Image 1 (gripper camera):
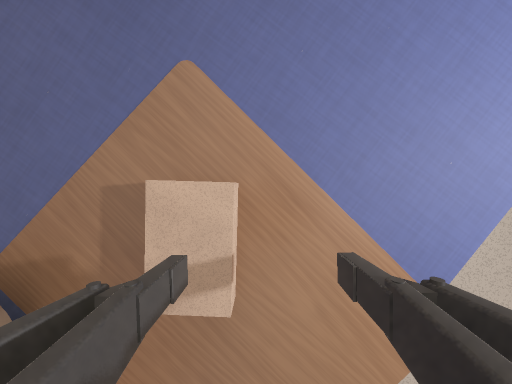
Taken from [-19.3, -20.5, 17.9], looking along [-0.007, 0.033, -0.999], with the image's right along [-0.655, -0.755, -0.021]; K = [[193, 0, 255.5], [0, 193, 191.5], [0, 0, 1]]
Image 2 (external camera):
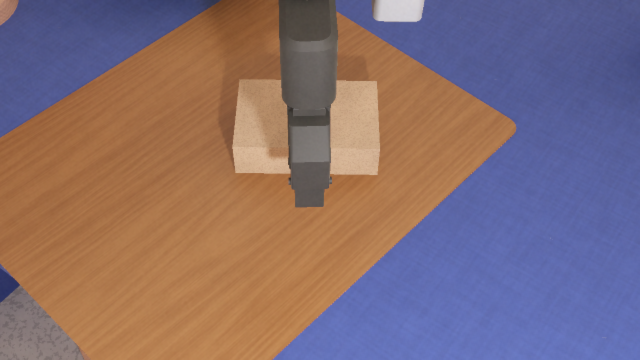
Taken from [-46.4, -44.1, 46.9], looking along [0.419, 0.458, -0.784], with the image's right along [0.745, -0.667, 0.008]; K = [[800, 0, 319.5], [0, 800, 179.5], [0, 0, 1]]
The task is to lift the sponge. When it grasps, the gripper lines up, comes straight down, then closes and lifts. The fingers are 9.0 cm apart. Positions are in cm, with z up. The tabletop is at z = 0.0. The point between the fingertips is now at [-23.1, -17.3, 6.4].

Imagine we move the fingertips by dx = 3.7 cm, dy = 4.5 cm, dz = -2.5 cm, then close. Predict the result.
The fingers miss it, and close on air.
